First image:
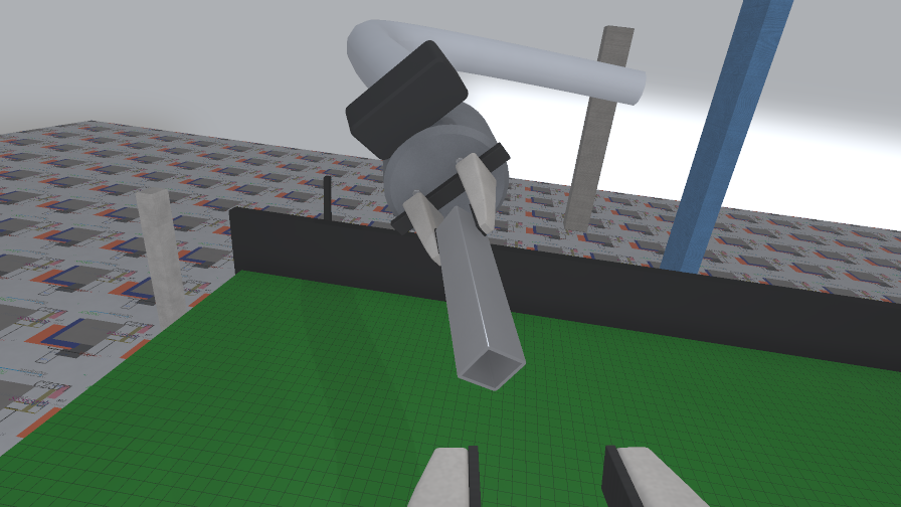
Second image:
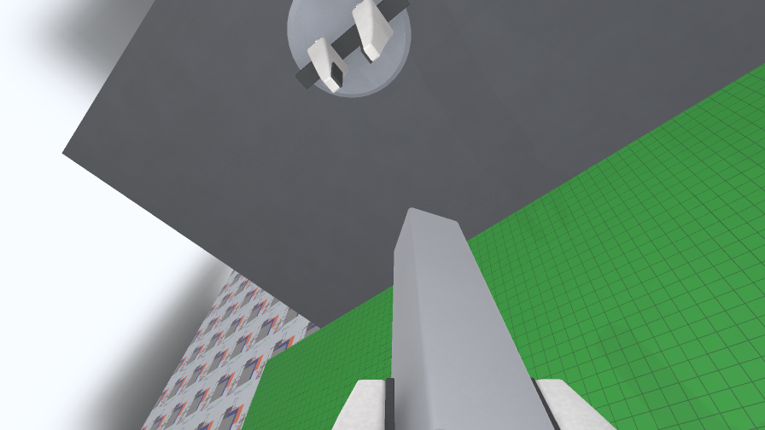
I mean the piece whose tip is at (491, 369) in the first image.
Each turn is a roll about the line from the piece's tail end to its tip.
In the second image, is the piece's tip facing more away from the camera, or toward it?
Away
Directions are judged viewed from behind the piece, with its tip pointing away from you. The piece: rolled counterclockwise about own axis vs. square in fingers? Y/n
No
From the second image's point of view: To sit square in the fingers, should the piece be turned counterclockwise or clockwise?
Counterclockwise
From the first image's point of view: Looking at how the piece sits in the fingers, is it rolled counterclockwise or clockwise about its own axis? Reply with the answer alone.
Counterclockwise
